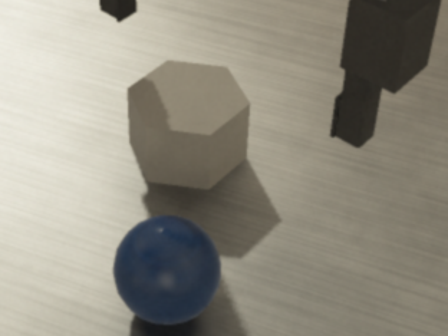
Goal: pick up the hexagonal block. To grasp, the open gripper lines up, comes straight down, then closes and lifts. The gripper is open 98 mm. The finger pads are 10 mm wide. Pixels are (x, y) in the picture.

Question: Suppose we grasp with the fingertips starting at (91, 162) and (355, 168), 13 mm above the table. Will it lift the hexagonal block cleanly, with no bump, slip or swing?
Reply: No.
